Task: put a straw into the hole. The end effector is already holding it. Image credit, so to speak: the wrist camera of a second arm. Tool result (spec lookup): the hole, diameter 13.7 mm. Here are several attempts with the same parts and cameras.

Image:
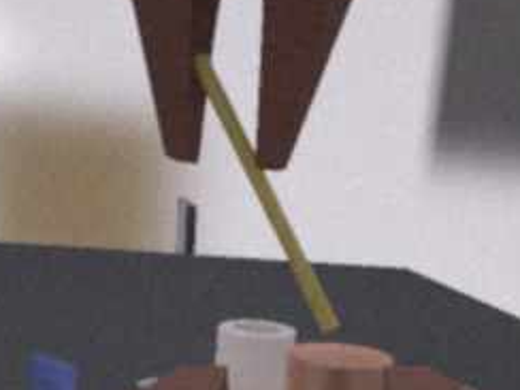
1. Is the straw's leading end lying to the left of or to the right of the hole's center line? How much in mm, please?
right, 19.7 mm
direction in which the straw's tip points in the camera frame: [0.44, 0.89, 0.13]

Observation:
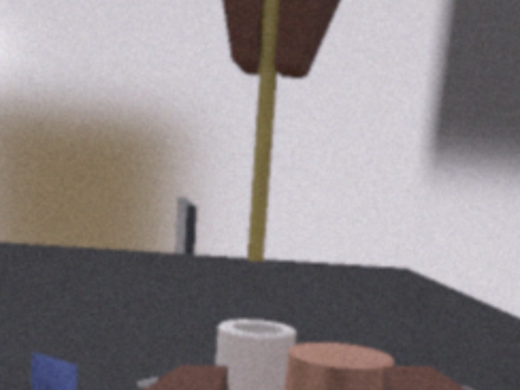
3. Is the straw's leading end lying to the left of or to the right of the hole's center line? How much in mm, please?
left, 1.8 mm
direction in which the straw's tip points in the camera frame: [-0.09, 0.95, 0.29]

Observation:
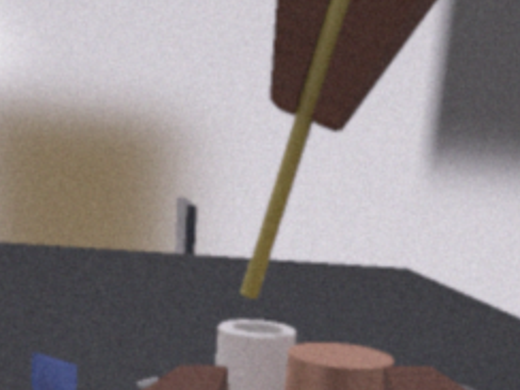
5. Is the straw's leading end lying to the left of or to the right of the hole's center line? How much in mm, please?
left, 2.8 mm
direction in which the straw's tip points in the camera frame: [-0.32, 0.85, 0.42]

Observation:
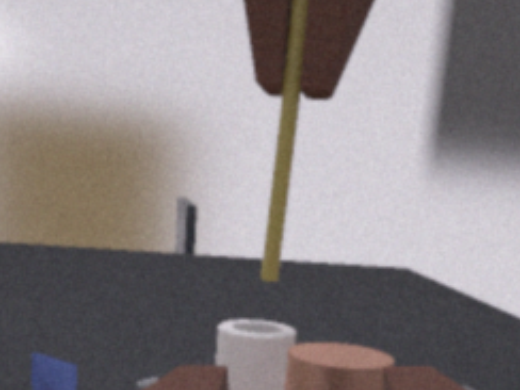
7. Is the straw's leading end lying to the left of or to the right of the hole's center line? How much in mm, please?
right, 2.1 mm
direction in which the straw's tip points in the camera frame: [-0.13, 0.96, 0.24]

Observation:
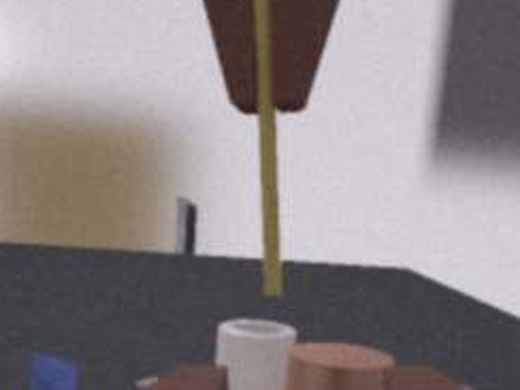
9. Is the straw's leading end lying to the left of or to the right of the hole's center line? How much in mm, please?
right, 3.5 mm
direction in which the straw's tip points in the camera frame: [0.02, 0.97, 0.26]

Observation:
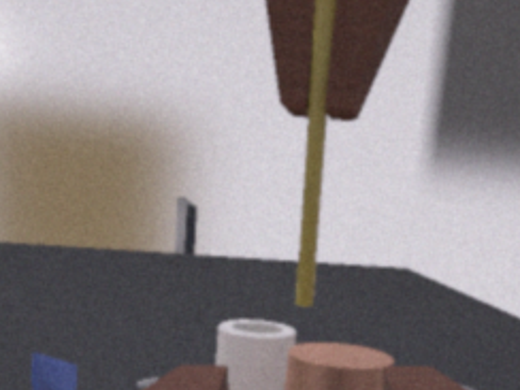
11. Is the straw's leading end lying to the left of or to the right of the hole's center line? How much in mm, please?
right, 11.7 mm
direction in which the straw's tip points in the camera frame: [-0.07, 0.92, 0.39]

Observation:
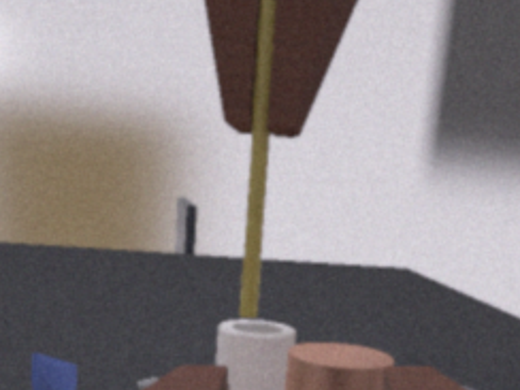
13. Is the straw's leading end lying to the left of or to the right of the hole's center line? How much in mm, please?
left, 2.7 mm
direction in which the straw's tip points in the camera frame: [-0.09, 0.95, 0.29]

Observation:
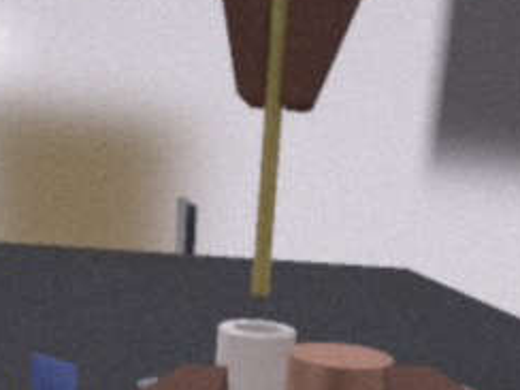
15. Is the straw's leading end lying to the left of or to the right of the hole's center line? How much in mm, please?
0.0 mm
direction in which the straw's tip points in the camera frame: [-0.09, 0.95, 0.29]
